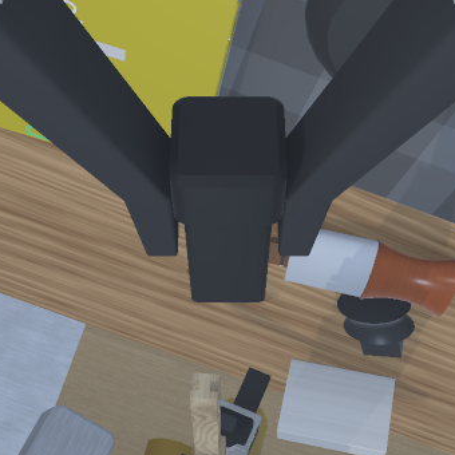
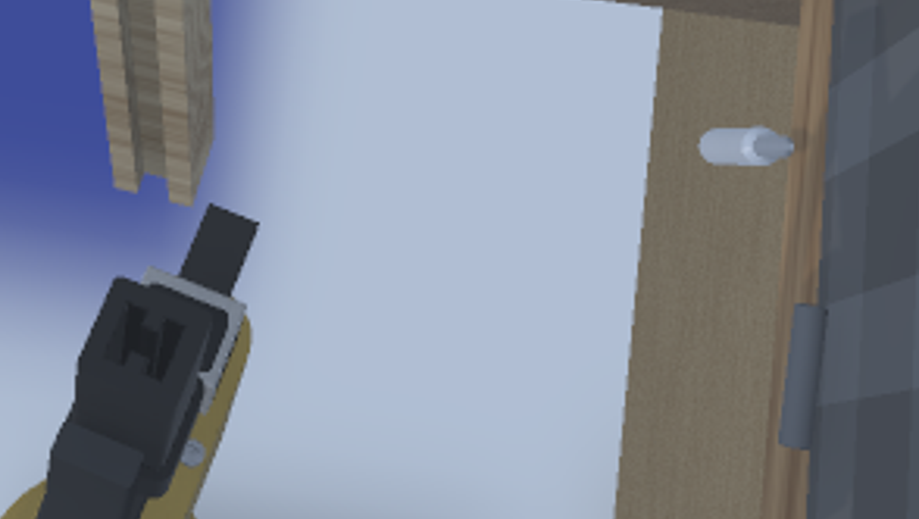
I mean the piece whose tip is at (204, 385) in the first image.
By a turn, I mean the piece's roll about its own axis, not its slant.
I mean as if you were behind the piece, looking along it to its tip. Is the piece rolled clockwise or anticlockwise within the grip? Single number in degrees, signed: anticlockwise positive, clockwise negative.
-18
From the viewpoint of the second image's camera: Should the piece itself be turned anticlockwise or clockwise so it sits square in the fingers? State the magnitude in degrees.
Anticlockwise, 18°
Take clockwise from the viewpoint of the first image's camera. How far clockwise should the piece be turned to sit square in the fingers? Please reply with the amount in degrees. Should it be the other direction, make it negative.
18
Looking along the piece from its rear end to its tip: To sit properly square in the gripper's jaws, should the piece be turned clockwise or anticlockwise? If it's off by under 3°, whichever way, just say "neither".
Anticlockwise
